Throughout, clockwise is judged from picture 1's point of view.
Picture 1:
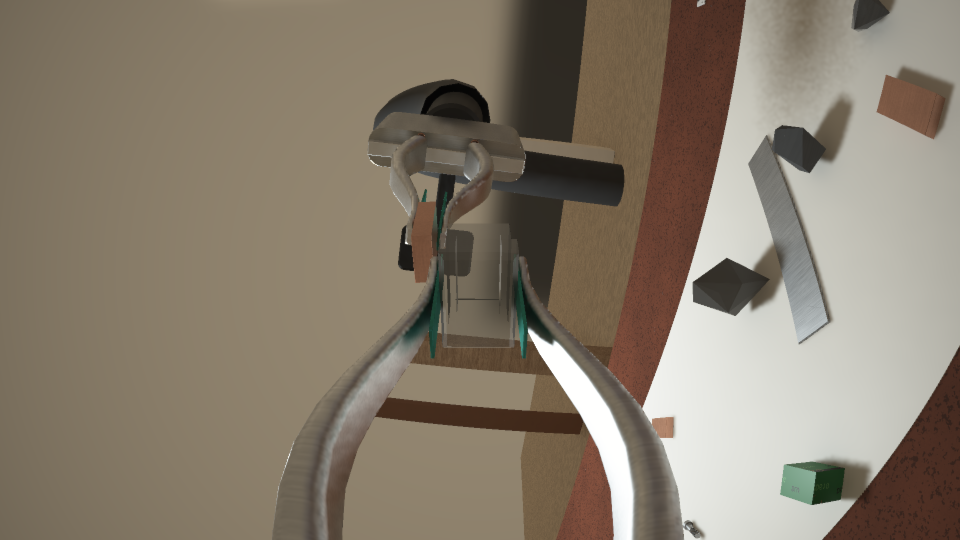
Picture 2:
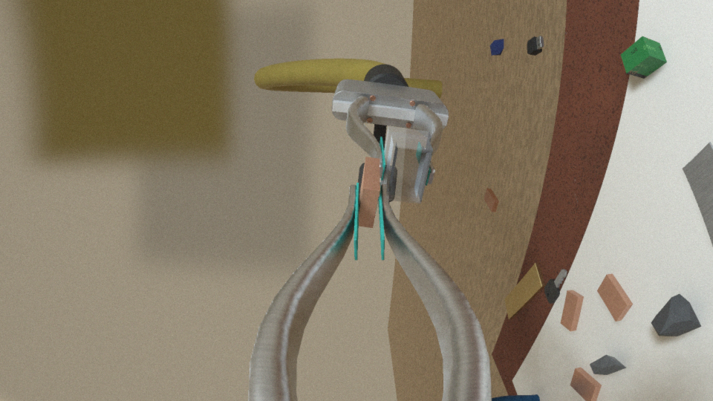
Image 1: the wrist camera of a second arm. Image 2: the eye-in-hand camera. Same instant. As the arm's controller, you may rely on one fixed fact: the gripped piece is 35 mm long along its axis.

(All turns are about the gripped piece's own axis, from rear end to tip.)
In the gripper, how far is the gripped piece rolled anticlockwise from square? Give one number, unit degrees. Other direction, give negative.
9
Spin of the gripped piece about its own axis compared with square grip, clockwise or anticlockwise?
Anticlockwise
